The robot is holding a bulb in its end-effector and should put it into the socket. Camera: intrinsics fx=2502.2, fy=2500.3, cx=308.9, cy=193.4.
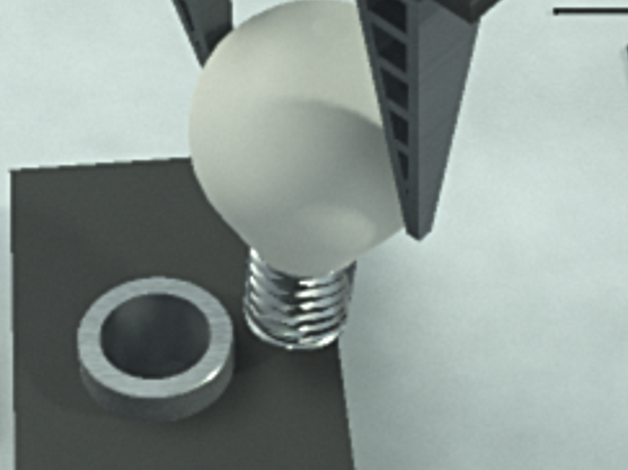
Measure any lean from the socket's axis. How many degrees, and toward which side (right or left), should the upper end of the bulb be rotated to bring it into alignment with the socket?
6° to the left
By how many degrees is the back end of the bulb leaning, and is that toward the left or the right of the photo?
6°, toward the right.
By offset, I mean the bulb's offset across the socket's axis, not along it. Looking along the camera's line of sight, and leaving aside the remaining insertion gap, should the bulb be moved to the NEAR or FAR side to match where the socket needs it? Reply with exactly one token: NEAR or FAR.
NEAR
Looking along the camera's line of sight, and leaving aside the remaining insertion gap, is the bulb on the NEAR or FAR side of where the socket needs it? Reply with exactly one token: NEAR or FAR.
FAR
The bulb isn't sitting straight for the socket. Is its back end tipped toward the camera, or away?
Away
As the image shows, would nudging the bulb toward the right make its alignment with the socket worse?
Yes
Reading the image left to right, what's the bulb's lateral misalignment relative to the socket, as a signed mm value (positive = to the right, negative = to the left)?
+34.0 mm
